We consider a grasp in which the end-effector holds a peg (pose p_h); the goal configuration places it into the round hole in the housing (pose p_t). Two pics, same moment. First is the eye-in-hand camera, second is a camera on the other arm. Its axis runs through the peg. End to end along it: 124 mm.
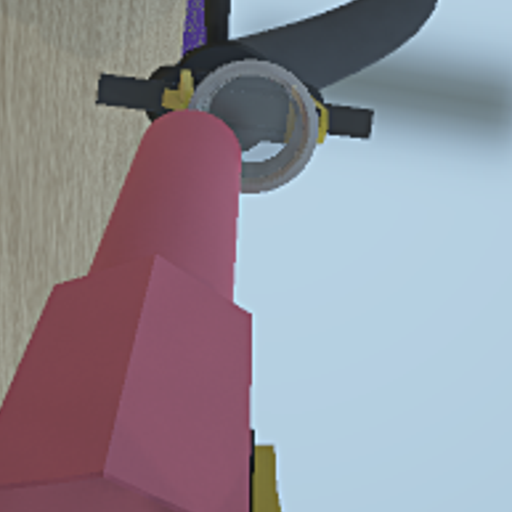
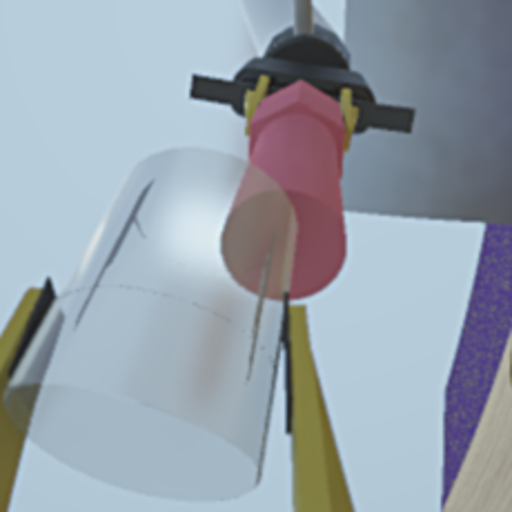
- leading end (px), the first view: (189, 157)
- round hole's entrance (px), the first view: (251, 127)
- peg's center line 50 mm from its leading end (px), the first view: (167, 256)
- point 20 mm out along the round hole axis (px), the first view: (251, 133)
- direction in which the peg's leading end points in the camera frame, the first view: [0.02, -0.35, 0.94]
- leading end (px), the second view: (283, 248)
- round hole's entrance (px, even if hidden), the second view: (205, 221)
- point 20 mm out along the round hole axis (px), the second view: (223, 168)
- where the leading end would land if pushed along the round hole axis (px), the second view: (280, 262)
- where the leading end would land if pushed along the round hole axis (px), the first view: (191, 155)

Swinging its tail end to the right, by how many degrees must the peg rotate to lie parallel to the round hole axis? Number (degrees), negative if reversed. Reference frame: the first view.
1

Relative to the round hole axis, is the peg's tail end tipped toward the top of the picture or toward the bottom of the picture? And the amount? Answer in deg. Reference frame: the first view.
down, 18 deg

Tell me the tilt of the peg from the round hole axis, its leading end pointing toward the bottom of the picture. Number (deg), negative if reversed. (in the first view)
-18

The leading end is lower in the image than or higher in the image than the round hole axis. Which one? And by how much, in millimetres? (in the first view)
lower, 8.3 mm
